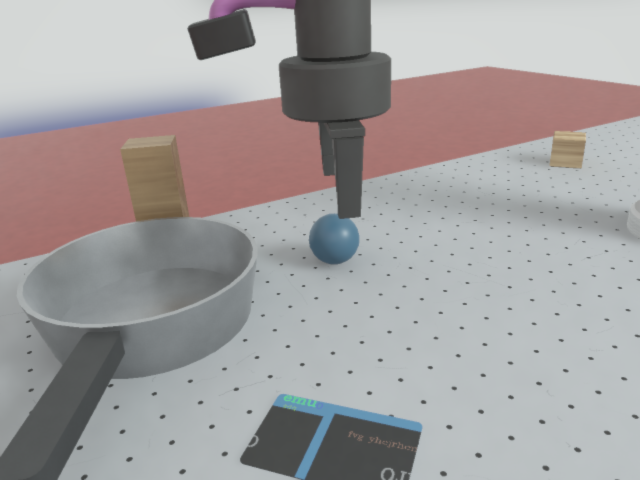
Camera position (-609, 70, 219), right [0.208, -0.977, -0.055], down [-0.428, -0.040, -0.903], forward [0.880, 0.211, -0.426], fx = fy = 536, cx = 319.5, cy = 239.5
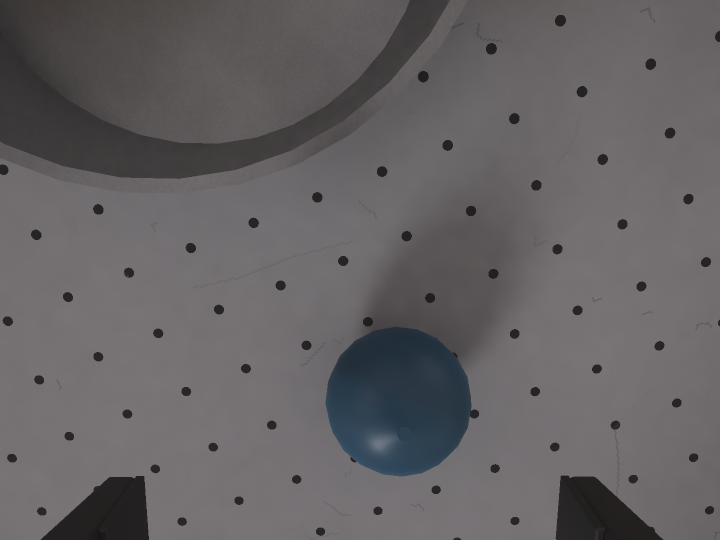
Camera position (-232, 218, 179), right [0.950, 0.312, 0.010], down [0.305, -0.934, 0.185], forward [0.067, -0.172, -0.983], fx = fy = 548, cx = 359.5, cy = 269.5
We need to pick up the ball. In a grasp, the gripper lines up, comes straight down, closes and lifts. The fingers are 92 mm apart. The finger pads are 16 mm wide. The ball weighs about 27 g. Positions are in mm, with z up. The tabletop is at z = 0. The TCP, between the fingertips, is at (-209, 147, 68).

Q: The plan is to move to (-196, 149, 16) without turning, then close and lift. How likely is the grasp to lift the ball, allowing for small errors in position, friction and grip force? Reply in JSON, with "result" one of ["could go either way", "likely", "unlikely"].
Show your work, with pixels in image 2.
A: Open fingertips: (248, 410) and (536, 410)
Their height above the table: 16 mm
Way in: clear.
The fingers overlap it by 28 mm from their tips.
Width at the pads: 43 mm
Once gripped, the pads press on it head-on.
Weight: about 27 g
Center of mass: (397, 399), 7 mm horizontally from the middle of where it's gripped
The pads can hold that.
Answer: {"result": "likely"}

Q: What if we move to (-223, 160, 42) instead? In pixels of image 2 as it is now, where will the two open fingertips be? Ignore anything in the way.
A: (143, 388) and (490, 389)

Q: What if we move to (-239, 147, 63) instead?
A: (27, 456) and (427, 456)
